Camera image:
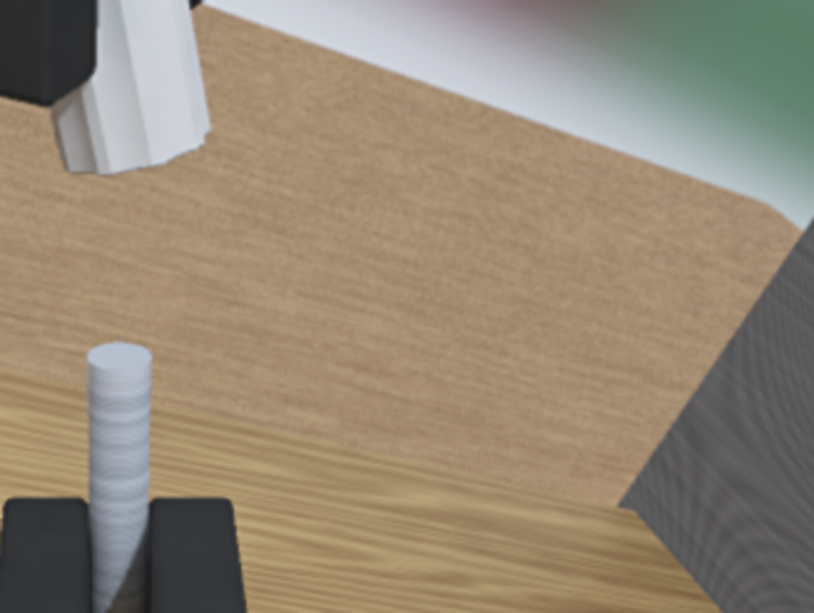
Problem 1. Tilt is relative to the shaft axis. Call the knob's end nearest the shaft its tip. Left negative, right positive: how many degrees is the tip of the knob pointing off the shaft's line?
12°
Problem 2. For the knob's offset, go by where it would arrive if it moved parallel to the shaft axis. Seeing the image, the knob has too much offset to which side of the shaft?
The right
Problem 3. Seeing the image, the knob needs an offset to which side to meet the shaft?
The left
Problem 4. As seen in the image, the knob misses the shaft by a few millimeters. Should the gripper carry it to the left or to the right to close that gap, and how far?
To the left, 1.3 mm
